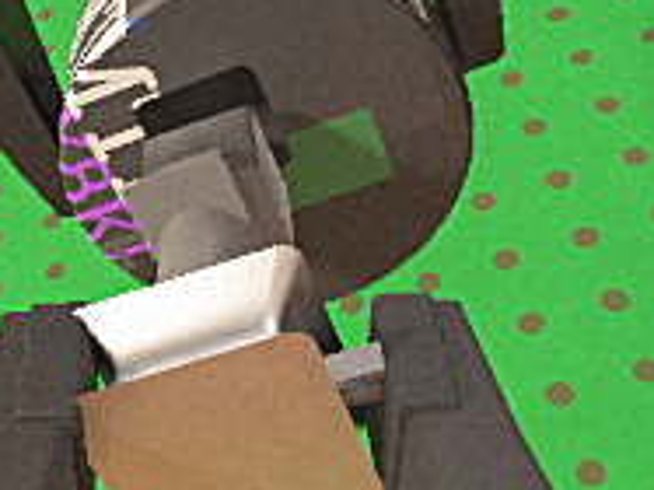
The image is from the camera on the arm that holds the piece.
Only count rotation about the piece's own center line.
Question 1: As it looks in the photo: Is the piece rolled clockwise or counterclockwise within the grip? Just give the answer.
Counterclockwise

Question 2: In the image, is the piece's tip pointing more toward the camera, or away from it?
Away
